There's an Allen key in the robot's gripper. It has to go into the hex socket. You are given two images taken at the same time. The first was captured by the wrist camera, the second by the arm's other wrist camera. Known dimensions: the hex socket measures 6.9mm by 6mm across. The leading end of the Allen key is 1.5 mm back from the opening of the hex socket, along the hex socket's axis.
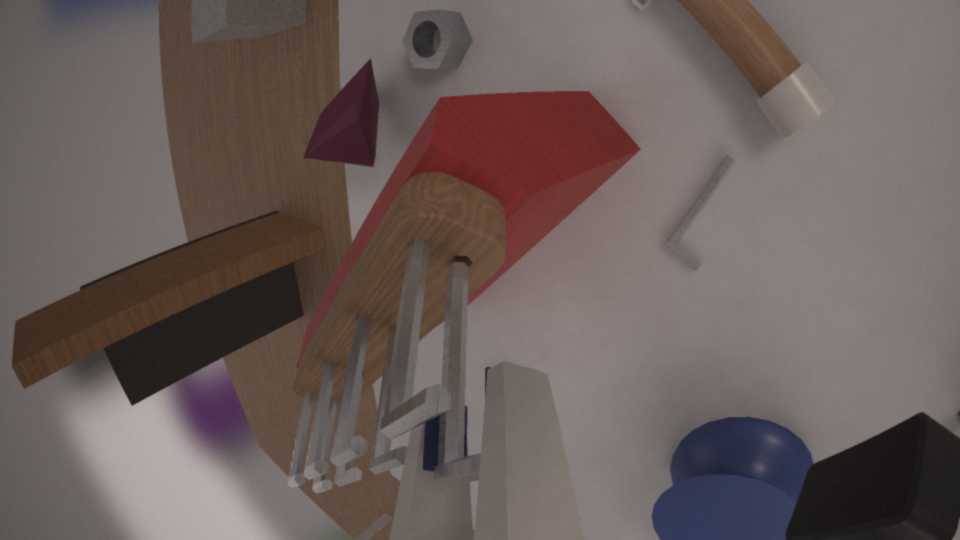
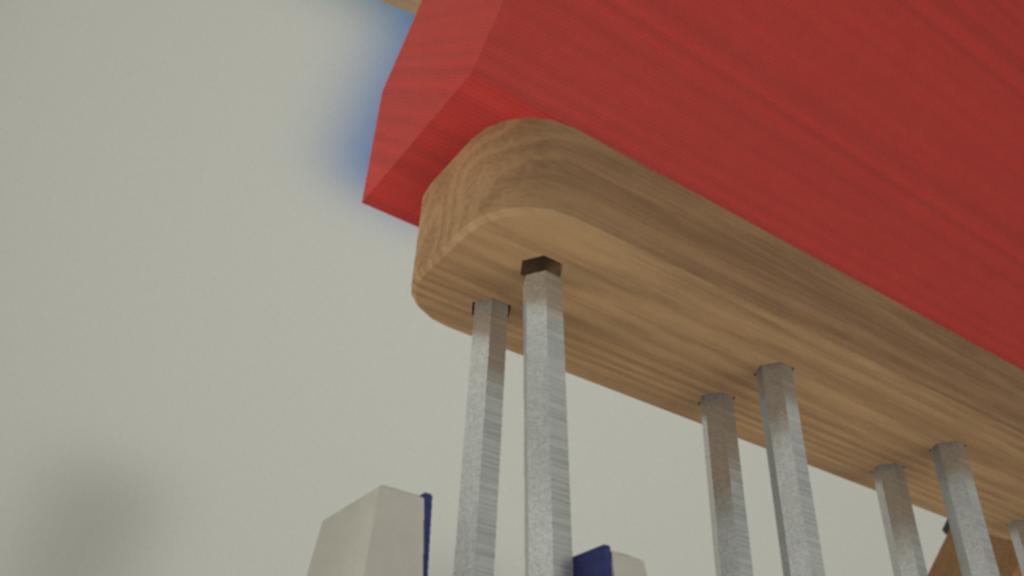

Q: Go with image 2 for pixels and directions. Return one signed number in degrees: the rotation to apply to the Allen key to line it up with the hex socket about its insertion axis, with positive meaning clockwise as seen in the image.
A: -4
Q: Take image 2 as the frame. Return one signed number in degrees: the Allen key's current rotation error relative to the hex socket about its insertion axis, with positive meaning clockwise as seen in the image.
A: 4
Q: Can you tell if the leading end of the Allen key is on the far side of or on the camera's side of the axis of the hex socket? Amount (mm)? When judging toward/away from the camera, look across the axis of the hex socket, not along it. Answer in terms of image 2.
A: 0.8 mm to the far side
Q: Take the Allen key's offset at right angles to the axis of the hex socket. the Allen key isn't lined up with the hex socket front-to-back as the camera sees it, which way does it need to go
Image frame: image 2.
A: forward, toward the camera
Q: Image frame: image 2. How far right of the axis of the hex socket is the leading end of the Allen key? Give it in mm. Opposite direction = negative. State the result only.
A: 0.2
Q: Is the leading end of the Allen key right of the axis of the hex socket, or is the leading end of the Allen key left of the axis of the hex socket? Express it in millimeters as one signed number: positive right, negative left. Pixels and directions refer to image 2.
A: 0.2
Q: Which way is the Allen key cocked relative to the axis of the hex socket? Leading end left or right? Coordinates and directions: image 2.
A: Left
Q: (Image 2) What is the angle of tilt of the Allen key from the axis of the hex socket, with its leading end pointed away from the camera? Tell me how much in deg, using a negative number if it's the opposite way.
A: 1
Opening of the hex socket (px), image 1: (461, 262)
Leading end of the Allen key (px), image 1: (458, 266)
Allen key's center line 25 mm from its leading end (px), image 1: (454, 343)
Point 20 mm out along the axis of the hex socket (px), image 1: (457, 320)
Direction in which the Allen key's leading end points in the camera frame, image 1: [0.00, -0.81, 0.59]
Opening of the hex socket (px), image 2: (541, 269)
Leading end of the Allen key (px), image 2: (542, 280)
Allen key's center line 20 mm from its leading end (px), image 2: (544, 402)
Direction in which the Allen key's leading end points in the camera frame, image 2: [0.00, -0.81, 0.59]
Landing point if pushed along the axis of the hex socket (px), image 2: (542, 272)
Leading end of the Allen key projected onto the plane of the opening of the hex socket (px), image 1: (458, 262)
